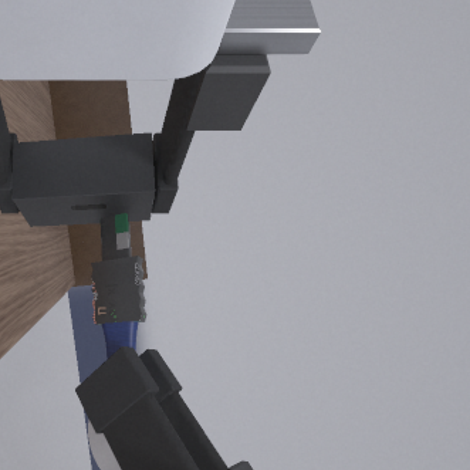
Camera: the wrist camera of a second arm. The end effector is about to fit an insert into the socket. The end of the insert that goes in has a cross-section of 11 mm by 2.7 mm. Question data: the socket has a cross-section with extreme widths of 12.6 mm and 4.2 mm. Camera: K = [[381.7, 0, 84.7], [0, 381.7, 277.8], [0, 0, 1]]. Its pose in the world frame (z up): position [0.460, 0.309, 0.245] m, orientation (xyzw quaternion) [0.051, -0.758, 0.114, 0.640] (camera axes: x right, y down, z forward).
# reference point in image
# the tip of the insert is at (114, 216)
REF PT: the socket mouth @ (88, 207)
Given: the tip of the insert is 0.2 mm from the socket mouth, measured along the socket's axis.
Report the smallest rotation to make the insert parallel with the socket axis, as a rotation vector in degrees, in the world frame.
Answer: [-1, 0, -1]

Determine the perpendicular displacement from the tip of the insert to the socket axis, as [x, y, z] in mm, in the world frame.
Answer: [10.1, -0.4, -8.0]

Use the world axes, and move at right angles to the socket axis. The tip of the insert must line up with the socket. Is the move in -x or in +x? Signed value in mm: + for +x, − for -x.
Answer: 10

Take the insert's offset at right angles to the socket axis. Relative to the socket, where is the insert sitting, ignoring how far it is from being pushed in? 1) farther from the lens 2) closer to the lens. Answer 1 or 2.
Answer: 1

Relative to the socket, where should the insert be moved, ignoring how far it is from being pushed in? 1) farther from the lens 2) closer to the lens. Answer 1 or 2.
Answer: 2

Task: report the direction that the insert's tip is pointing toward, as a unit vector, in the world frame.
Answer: [0.01, -1.00, 0.04]

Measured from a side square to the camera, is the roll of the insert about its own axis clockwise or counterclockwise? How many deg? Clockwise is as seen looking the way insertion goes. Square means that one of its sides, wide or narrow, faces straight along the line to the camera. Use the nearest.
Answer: 21.5° counterclockwise

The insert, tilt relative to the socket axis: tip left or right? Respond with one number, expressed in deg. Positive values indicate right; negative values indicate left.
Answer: -0.8

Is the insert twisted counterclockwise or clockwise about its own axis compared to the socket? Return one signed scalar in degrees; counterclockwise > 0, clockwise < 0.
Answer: 20.8

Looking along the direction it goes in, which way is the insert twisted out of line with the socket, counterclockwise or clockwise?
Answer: It's twisted 20.8° counterclockwise out of line.
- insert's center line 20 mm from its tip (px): (117, 268)
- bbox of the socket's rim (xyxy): [70, 203, 106, 210]
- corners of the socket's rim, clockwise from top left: (70, 205), (106, 203), (106, 208), (71, 210)
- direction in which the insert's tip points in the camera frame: [-0.03, -0.98, 0.22]
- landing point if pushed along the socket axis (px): (114, 216)
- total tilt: 1.0°
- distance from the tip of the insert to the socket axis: 13 mm
